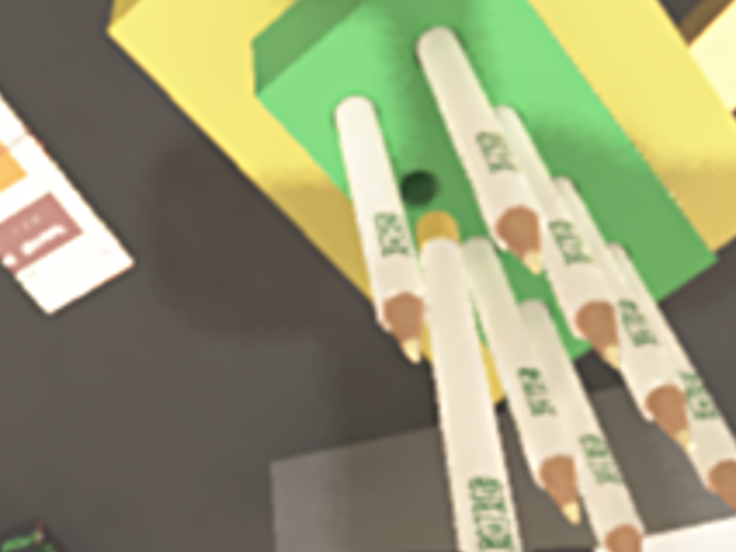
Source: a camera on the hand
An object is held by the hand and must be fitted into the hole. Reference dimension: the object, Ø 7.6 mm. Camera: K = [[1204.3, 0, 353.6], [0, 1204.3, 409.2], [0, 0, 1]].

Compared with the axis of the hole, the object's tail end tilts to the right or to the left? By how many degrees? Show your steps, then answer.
Leading end at [435, 227]
50 mm back along its center line: [460, 374]
If it were straight, that would be at [483, 373]
The difference has a component of 22.0 px to the left
At about 6.44 px/mm, that's 22.0 / 6.44 = 3.4 mm
Its tail end leans asin(3.4 / 50) = 4° that way, so its leading end points to the right
Answer: left, 4°

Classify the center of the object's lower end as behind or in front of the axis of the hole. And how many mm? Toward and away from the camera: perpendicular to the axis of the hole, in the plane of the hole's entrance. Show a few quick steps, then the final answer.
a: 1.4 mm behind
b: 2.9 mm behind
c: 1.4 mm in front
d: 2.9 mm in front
Leading end at [435, 227], hole at [419, 190]
Gap along the axis ≈ 19.6 mm
Pushed straight in, it lands at [421, 183]
Its miss has a component of 6.1 px toward the viewer
Scale that way ≈ 4.46 px/mm
Offset = 6.1 / 4.46 = 1.4 mm
Answer: c

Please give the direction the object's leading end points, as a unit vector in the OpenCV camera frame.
[-0.02, -0.58, 0.81]

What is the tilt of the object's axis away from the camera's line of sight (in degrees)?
27°

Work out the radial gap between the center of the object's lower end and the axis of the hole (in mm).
1.6 mm
